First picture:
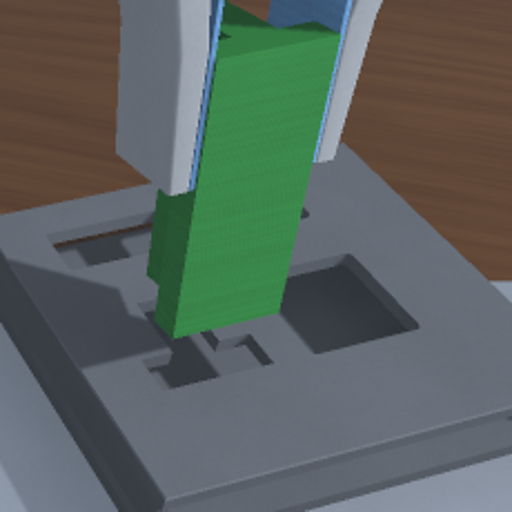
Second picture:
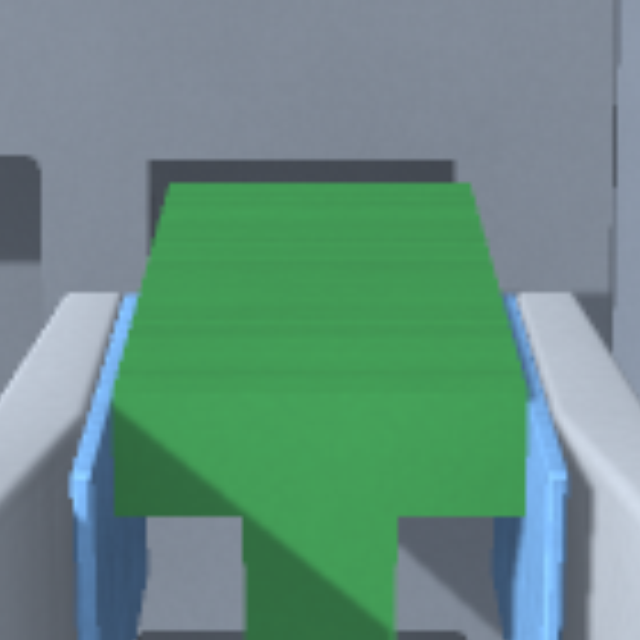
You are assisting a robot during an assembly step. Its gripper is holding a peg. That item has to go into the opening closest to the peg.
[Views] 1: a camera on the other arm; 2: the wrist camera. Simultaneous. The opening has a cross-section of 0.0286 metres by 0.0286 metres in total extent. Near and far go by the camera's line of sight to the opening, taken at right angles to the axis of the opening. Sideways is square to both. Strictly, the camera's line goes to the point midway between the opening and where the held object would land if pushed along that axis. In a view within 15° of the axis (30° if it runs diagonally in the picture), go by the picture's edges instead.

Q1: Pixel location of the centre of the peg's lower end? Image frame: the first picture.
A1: (194, 297)
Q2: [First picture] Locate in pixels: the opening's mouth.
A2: (188, 336)
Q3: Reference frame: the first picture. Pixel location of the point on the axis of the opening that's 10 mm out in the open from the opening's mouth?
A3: (198, 303)
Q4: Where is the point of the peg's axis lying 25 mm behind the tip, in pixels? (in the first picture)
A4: (211, 194)
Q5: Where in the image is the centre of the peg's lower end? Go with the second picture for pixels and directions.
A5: (320, 326)
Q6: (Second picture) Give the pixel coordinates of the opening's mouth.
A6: (301, 313)
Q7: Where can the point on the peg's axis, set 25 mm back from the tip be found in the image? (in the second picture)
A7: (320, 415)
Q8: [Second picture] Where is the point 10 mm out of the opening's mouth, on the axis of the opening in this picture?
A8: (299, 325)
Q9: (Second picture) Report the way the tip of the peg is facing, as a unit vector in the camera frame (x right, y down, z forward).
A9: [0.00, -0.31, 0.95]
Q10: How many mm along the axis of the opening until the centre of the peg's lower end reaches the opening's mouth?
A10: 12.6 mm
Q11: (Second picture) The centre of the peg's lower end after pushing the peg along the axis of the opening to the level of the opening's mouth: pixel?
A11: (321, 312)
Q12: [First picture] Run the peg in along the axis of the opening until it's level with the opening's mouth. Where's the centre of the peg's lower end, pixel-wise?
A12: (181, 338)
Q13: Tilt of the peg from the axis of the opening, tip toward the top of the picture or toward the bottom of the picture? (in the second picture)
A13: Up
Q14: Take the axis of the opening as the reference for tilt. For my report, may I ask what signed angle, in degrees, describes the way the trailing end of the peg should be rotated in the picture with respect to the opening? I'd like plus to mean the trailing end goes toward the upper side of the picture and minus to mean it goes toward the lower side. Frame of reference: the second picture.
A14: +9.9°
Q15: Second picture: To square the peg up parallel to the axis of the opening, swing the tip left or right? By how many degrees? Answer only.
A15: 0.6° right
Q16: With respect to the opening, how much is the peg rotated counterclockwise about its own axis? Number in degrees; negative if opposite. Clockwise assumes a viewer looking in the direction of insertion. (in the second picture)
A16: 0.0
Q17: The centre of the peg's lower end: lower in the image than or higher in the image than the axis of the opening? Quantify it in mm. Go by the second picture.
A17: 0.1 mm higher
